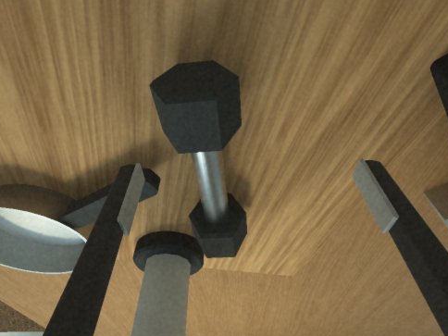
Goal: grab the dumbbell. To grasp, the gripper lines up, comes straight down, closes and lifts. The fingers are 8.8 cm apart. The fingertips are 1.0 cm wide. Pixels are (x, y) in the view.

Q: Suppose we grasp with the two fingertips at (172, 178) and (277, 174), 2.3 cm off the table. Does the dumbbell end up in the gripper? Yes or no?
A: Yes
